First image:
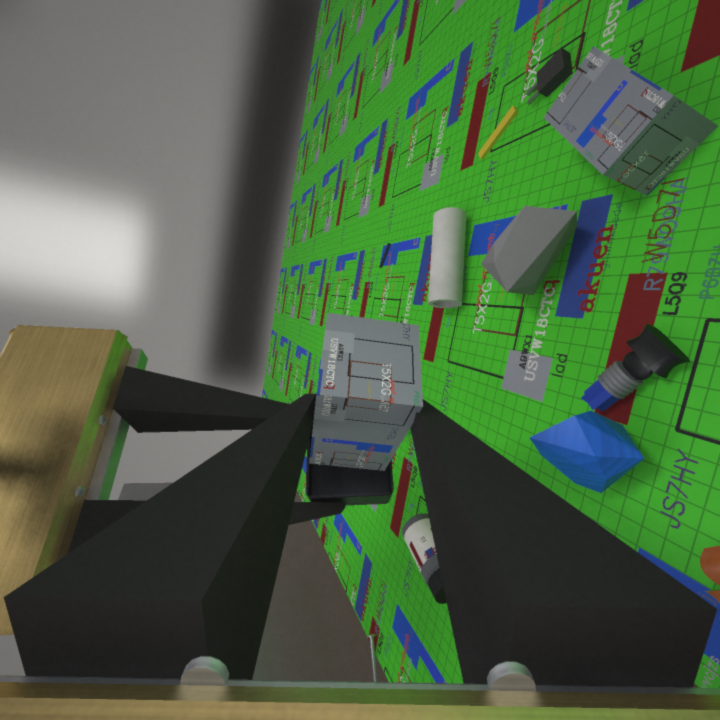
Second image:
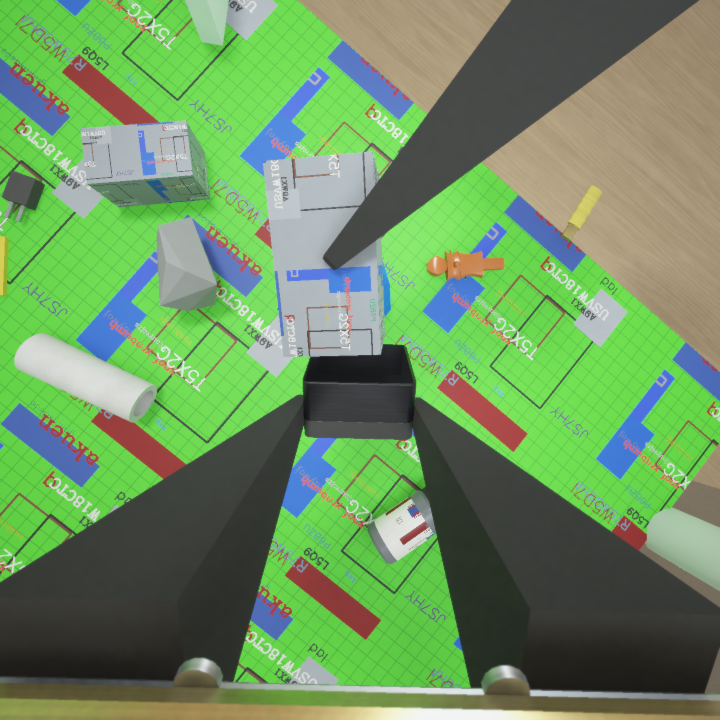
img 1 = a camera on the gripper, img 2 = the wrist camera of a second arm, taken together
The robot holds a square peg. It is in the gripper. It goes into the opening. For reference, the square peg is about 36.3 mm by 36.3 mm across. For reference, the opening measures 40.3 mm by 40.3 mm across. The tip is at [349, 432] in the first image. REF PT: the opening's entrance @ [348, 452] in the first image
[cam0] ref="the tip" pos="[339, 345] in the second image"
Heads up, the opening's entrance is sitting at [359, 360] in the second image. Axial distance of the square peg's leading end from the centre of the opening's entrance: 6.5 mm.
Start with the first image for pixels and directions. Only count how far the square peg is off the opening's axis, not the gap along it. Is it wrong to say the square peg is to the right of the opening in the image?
No

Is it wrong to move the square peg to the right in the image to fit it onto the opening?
Yes

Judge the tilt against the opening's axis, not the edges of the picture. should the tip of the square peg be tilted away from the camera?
yes

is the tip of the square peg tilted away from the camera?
no

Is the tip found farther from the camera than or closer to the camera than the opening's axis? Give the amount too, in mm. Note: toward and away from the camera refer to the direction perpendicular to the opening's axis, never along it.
8.7 mm farther

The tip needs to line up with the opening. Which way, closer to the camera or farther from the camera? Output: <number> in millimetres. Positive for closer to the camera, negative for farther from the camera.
8.7

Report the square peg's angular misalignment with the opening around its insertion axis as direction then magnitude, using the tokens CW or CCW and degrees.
CW 5.4

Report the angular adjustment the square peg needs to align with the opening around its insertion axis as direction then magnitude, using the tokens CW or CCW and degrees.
CCW 5.4

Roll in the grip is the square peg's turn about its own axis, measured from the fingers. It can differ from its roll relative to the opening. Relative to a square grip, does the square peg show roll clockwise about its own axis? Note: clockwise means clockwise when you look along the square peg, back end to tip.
Yes
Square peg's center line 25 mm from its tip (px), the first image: [356, 409]
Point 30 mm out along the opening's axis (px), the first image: [347, 433]
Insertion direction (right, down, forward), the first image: [0.00, 0.50, 0.87]
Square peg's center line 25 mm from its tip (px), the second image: [335, 283]
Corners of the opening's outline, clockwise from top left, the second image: [317, 343], [403, 345], [414, 383], [304, 380]
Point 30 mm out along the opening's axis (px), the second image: [361, 289]
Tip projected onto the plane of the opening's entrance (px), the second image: [339, 359]
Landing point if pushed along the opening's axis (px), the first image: [349, 436]

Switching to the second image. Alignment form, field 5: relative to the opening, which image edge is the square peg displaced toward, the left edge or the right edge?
Left edge

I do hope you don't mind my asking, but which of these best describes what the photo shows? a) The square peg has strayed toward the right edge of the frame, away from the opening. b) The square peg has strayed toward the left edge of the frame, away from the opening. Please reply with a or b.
b
